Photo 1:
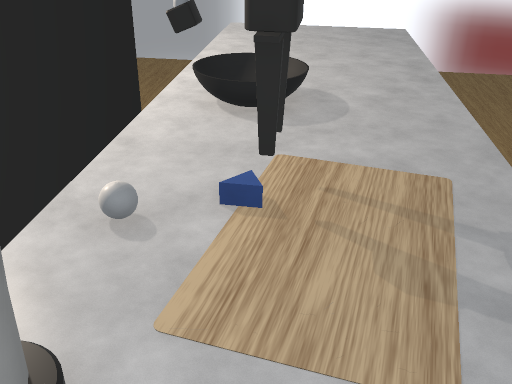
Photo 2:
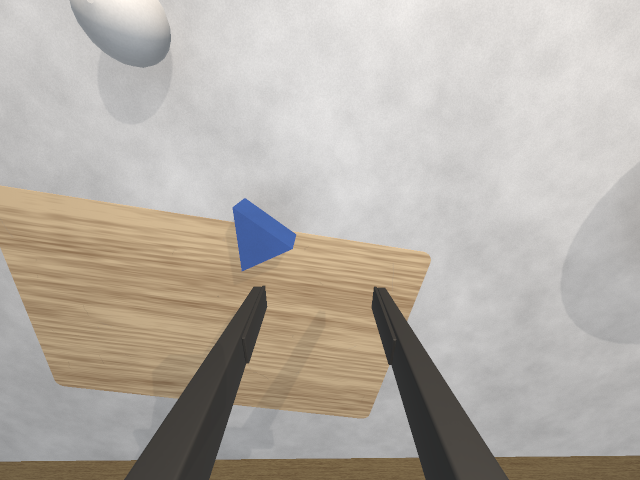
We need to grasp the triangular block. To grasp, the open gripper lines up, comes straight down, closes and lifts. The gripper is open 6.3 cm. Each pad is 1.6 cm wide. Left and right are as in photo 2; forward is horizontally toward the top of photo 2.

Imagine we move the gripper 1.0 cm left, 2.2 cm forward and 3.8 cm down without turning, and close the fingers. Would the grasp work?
No.

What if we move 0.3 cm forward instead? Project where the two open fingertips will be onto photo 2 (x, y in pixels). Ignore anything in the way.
(265, 291) and (372, 292)

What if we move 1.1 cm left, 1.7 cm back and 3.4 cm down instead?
(263, 286) and (347, 287)

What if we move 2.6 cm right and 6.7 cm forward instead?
(307, 181) and (438, 182)

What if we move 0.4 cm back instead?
(267, 301) and (371, 302)
